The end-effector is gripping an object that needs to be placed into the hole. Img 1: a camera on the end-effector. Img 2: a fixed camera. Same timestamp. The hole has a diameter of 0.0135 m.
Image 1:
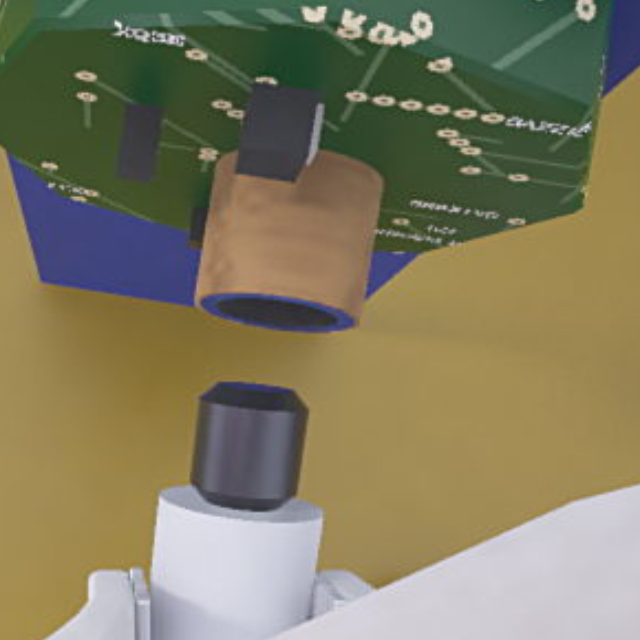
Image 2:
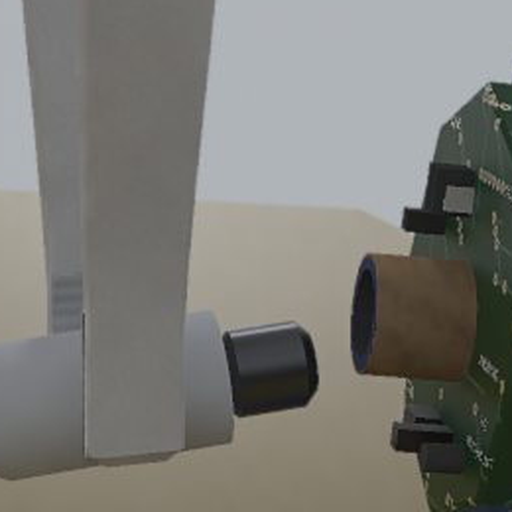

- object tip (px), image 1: (256, 386)
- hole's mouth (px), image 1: (276, 313)
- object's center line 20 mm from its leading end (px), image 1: (234, 550)
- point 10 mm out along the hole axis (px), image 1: (261, 403)
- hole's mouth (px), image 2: (363, 313)
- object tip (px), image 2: (311, 361)
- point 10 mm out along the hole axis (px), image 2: (298, 307)
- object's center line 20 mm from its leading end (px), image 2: (180, 382)
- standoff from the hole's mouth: 7.1 mm
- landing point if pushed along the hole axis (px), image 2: (357, 364)
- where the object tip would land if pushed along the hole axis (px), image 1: (266, 326)

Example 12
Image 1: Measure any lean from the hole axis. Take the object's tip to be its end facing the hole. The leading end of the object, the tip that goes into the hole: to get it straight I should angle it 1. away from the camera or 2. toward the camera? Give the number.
1

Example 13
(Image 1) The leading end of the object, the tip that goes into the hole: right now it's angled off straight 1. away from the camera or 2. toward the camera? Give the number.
2

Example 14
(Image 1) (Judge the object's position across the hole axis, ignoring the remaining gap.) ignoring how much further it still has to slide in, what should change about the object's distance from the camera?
make it closer

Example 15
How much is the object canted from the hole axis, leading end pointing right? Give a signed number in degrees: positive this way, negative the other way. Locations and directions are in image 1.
-2

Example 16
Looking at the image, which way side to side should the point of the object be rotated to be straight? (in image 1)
Right
